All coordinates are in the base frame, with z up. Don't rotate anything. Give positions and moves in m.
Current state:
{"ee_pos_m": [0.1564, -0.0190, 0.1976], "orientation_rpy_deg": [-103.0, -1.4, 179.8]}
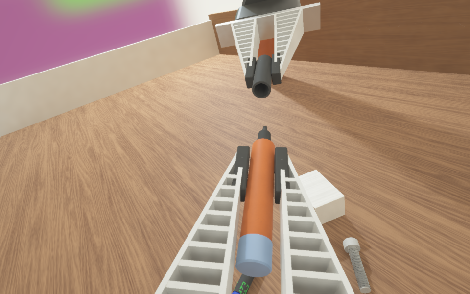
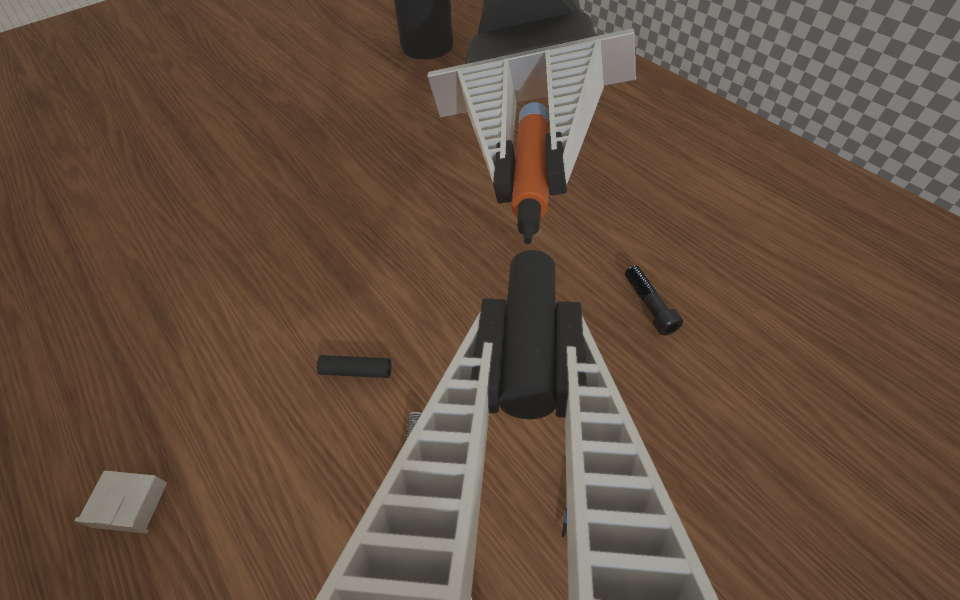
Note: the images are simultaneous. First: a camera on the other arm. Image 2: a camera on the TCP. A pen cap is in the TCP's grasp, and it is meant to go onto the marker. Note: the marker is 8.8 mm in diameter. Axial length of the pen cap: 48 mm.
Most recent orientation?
[-103.0, -1.4, 179.8]
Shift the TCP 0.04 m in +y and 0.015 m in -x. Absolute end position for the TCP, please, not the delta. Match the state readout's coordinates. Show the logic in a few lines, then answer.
Now at [0.1564, -0.0190, 0.1976]
Move by [-0.0150, 0.0400, 0.0000]
x: 0.1564 - 0.0150 = 0.1414
y: -0.0190 + 0.0400 = 0.0210
z: 0.1976 + 0.0000 = 0.1976
So: [0.1414, 0.0210, 0.1976]
